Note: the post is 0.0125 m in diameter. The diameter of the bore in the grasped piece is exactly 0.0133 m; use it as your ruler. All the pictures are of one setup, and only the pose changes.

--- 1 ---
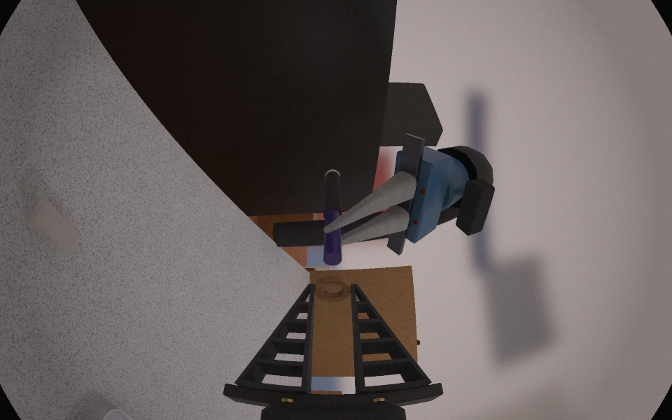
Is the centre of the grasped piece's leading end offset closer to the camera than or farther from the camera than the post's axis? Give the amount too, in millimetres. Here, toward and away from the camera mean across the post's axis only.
0.1 mm farther

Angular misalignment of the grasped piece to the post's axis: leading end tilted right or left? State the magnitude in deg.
0°

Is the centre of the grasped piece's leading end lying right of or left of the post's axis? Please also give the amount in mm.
0.0 mm
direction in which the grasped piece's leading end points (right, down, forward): [-0.02, -0.56, 0.83]
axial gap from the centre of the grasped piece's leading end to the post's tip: 22.4 mm

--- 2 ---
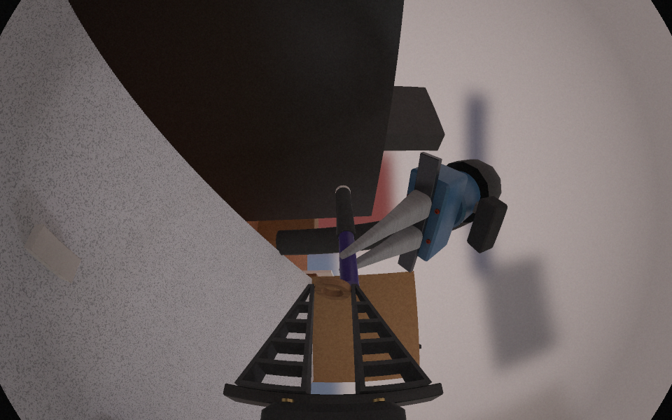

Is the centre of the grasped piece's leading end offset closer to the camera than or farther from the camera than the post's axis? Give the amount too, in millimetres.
10.5 mm closer

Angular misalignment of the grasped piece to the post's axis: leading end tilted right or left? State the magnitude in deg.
9° right

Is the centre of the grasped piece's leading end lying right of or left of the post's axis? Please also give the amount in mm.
10.2 mm left
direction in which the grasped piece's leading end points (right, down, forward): [0.14, -0.70, 0.70]
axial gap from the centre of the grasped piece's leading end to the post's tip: 6.7 mm

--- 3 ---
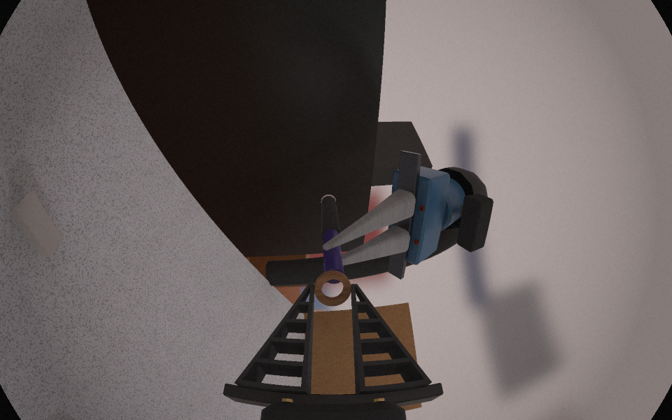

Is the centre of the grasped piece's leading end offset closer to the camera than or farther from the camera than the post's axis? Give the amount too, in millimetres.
3.2 mm farther

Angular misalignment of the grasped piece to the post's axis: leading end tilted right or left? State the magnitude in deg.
5° left

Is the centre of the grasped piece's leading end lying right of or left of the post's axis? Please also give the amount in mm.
1.7 mm left
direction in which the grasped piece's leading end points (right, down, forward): [-0.13, -0.05, 0.99]
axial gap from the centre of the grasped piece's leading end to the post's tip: 6.4 mm

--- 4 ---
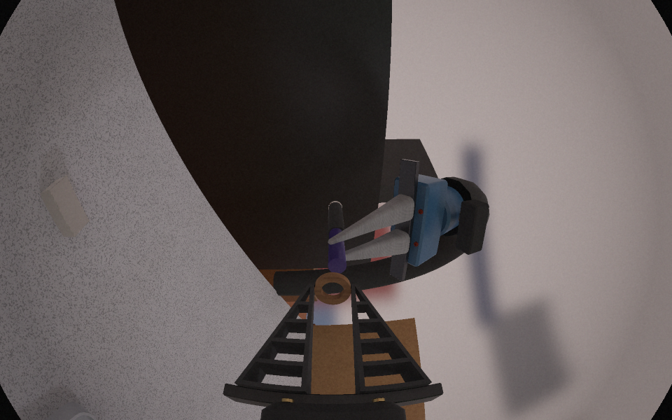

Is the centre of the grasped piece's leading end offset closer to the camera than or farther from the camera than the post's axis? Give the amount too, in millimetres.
0.6 mm farther

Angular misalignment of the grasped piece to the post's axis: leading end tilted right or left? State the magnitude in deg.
1° right

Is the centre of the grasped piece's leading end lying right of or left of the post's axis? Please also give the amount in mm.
3.1 mm left
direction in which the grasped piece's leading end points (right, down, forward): [0.01, -0.33, 0.95]
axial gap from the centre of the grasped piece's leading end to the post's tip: 22.1 mm

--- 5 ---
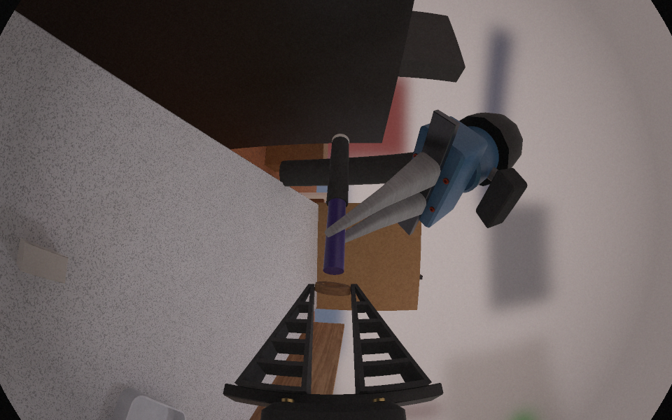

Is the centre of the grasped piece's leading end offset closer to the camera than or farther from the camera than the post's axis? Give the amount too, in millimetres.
4.2 mm farther

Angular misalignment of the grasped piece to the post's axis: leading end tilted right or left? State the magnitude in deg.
4° right

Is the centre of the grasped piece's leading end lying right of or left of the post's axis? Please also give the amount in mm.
0.2 mm right
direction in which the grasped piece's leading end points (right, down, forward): [0.12, -0.98, 0.16]
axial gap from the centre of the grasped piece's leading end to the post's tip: 7.1 mm

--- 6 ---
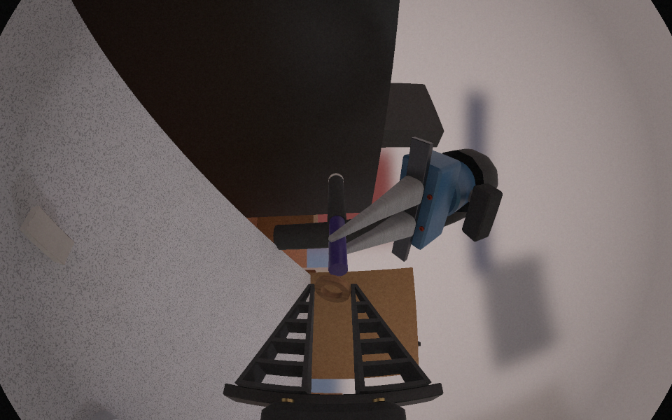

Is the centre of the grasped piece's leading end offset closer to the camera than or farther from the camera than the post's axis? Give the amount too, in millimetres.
0.2 mm farther

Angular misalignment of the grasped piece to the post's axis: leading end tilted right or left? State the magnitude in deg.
15° right

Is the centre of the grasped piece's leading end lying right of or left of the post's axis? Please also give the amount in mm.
2.9 mm left
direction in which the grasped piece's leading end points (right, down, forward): [0.25, -0.54, 0.80]
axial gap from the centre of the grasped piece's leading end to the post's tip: 12.9 mm

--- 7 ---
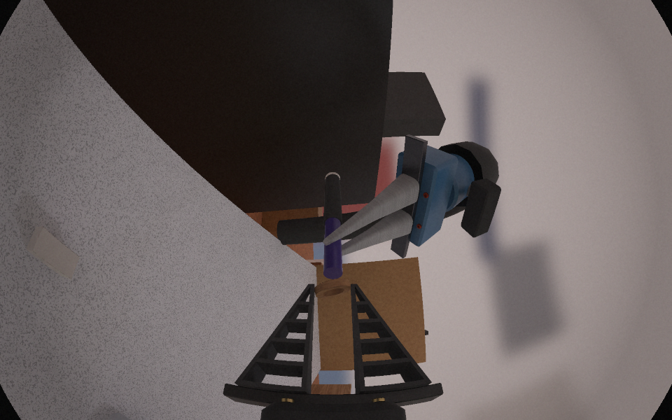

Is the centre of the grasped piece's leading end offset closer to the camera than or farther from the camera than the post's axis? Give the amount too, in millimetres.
4.4 mm closer

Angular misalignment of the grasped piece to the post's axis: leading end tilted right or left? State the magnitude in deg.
13° left

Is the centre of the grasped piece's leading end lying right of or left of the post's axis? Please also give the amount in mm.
0.8 mm left
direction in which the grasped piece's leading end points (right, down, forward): [-0.23, -0.78, 0.58]
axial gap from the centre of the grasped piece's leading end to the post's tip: 12.9 mm

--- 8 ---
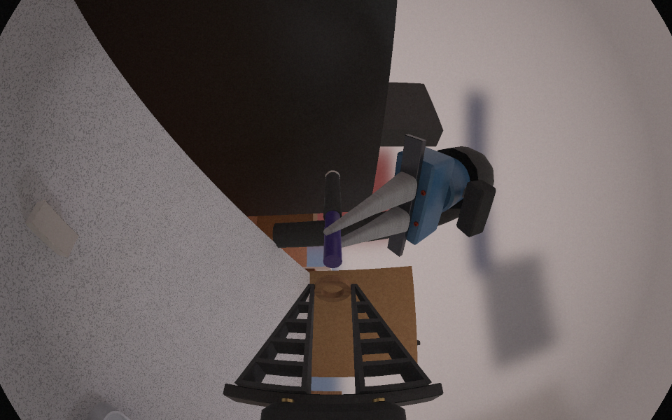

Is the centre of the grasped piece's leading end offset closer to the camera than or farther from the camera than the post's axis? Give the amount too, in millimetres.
0.0 mm

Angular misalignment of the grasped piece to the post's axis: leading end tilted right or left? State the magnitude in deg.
0°

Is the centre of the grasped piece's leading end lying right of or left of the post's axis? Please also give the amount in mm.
0.0 mm
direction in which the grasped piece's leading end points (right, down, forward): [-0.01, -0.55, 0.83]
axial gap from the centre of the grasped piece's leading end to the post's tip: 20.3 mm
